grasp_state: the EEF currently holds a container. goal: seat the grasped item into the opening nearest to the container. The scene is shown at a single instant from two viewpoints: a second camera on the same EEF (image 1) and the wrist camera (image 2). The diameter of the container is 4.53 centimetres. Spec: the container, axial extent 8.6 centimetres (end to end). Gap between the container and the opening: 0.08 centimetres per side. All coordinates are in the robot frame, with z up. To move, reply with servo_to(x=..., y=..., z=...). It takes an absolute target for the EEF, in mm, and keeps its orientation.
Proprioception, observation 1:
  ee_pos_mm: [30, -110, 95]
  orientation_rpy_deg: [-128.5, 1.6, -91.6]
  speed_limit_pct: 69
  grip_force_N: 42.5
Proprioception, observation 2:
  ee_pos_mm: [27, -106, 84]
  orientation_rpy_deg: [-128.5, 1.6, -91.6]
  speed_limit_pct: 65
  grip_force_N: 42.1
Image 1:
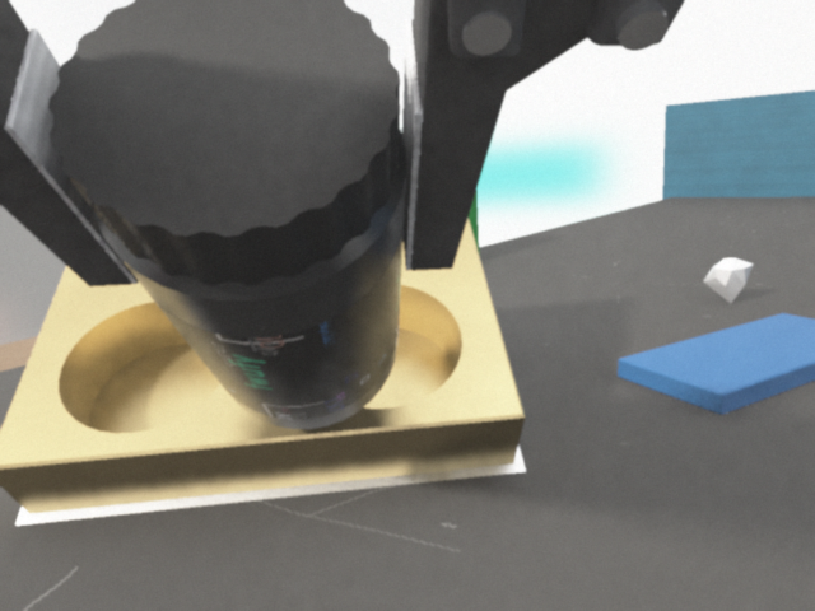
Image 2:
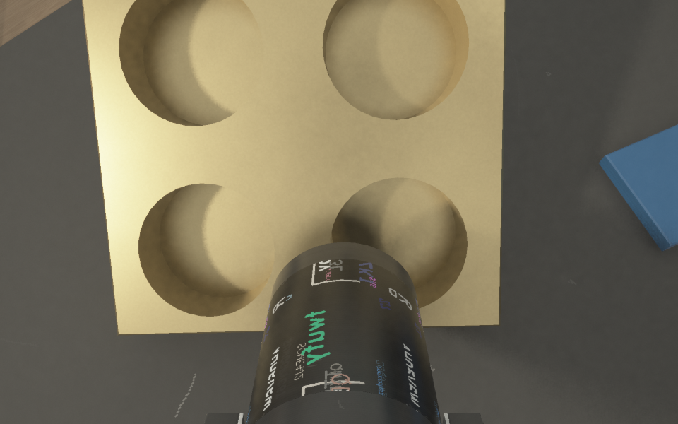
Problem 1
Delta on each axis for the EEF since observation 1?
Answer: [-3, 4, -11]
